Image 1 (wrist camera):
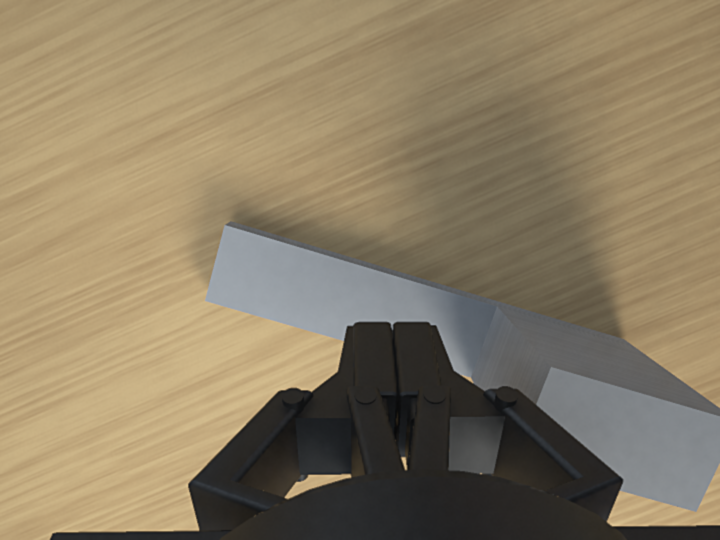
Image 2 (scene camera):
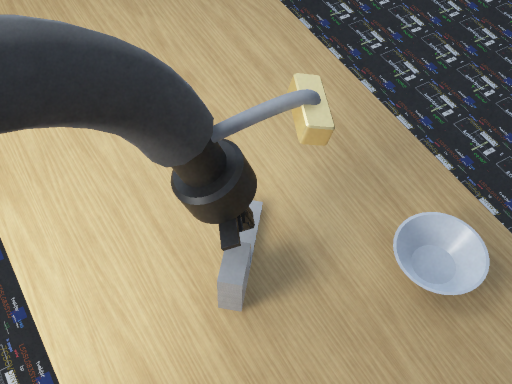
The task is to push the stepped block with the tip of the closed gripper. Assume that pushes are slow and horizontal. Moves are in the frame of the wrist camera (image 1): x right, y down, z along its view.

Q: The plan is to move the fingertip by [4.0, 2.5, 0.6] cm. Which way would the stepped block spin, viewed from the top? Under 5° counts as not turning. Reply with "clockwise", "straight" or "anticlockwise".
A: anticlockwise

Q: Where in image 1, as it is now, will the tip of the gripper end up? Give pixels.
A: [538, 442]

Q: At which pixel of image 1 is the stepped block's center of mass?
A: [524, 368]

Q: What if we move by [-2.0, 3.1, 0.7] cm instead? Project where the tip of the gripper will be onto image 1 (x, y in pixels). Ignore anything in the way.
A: [315, 465]

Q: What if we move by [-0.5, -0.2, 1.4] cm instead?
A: [369, 337]

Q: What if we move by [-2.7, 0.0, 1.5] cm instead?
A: [290, 345]

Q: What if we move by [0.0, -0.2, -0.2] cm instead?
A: [391, 347]

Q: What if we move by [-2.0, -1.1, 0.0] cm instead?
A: [311, 311]

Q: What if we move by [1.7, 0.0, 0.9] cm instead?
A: [452, 348]
